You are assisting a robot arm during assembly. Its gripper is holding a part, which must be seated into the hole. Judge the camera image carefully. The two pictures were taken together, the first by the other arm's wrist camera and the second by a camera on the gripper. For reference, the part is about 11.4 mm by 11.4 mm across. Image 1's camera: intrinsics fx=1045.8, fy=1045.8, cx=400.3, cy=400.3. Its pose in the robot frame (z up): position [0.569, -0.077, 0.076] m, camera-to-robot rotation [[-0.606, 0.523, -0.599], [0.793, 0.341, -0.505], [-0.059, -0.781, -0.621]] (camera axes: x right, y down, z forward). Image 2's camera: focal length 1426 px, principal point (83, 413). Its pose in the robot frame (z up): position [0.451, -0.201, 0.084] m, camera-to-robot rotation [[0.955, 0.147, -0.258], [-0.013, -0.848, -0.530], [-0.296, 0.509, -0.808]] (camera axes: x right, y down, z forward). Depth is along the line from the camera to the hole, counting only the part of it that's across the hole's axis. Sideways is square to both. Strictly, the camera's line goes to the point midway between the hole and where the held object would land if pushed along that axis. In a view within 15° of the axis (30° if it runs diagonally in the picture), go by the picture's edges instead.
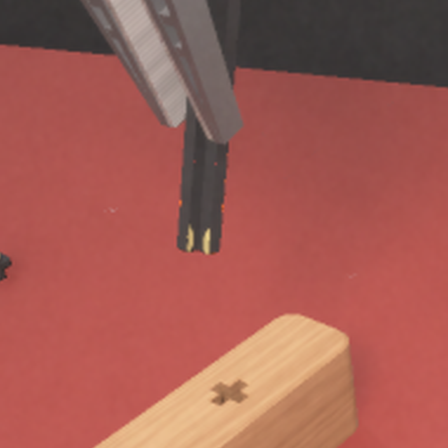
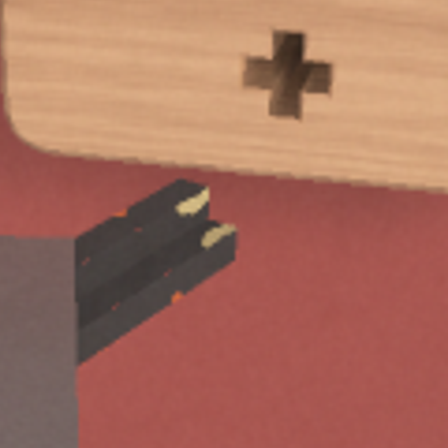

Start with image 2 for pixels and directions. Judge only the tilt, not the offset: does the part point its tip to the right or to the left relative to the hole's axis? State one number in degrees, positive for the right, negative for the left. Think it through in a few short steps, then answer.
Tip at (195, 228)
20 mm back along its center line: (89, 294)
If it were straight, that would be at (148, 309)
The difference has a component of 59.7 px to the left
At about 10.0 px/mm, that's 59.7 / 10.0 = 6.0 mm
Its rear end leans asin(6.0 / 20) = 17° that way, so its tip points to the right
Answer: 17
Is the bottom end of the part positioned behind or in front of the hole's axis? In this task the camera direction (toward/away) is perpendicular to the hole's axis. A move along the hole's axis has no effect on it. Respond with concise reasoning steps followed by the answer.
Image 2: tip at (195, 228), hole at (285, 77)
Image 1: tip at (198, 248), hole at (229, 391)
Let g be the gap along the axis, d the offset away from image 2's camera, and s the offset to the right in image 2
s ≈ -0.4 mm
In image 2 it looks 18.8 mm out along the axis: 0.35 g + 0.94 d = 18.8
In image 1 it looks 37.4 mm out along the axis: 0.8 g + 0.58 d - 0.13 s = 37.4
Solving: g = 44.1 mm, d = 3.6 mm
Answer: behind
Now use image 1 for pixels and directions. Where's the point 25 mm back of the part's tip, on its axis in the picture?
(206, 151)
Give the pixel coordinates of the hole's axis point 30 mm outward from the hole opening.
(211, 301)
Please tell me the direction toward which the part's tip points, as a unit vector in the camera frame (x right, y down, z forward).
[-0.15, 0.90, 0.40]
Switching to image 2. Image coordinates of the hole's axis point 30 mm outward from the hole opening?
(239, 158)
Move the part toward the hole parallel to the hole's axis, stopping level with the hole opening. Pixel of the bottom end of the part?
(271, 97)
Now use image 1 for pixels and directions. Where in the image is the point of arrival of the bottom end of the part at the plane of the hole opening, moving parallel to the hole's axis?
(226, 384)
